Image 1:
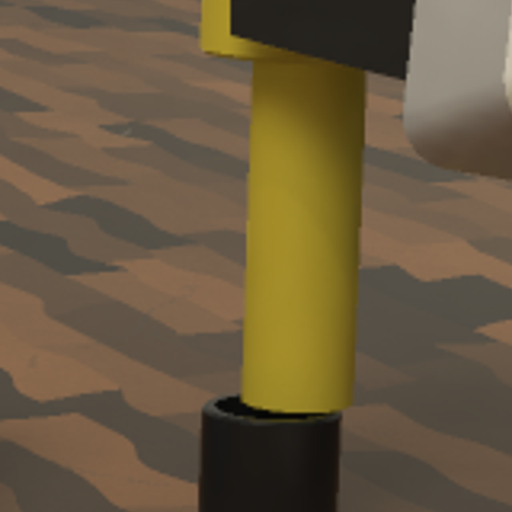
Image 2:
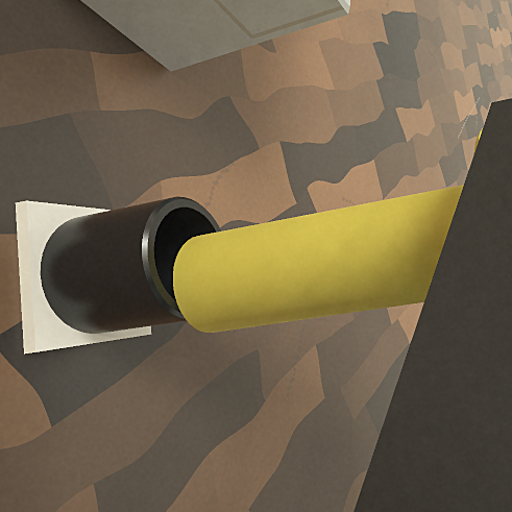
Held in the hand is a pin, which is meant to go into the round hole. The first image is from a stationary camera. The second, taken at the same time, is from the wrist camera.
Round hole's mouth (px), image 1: [271, 406]
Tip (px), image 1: [297, 400]
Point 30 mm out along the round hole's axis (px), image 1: [282, 139]
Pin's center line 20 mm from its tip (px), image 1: [303, 225]
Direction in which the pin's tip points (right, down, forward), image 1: [-0.03, 0.98, 0.17]
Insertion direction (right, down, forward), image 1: [-0.04, 0.98, 0.17]
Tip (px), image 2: [207, 283]
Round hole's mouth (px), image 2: [191, 257]
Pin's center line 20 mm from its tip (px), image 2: [348, 259]
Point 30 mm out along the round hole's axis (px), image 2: [415, 217]
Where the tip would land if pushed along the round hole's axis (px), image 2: [206, 283]
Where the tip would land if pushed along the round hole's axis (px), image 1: [297, 402]

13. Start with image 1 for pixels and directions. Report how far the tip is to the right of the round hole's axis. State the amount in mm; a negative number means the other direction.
2.8

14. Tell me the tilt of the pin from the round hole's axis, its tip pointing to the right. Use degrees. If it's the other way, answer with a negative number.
0

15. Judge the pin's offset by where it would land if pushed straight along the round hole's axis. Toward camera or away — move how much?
3.1 mm toward the camera.

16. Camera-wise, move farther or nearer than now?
Nearer

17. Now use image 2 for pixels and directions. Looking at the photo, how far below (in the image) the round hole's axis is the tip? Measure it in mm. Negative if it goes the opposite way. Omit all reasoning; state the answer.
3.7

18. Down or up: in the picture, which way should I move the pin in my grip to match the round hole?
up
